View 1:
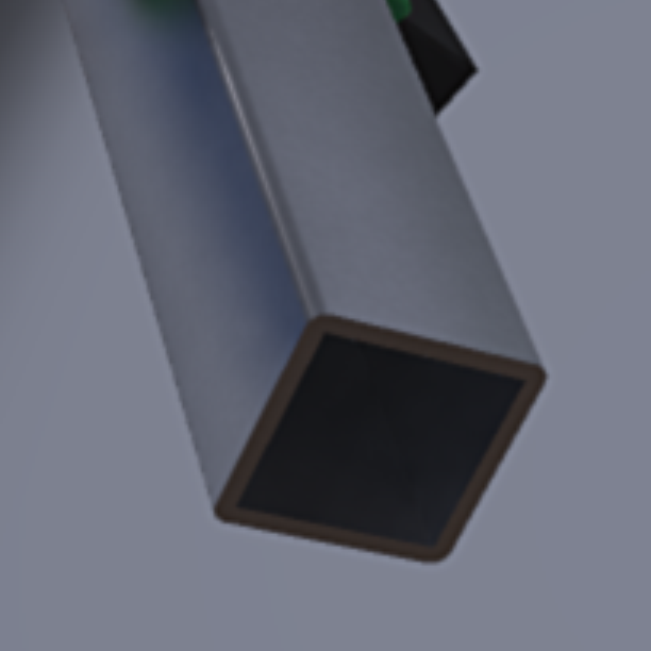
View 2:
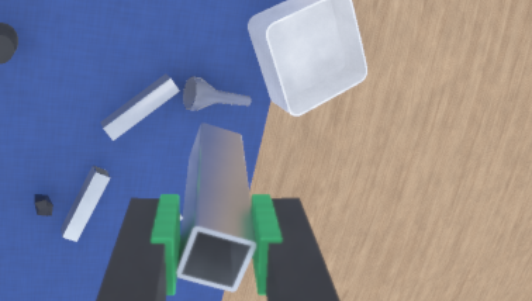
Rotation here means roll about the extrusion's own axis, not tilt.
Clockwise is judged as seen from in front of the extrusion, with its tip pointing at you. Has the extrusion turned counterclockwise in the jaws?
yes
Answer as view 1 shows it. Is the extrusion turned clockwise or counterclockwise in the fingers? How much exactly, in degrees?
counterclockwise, 18 deg
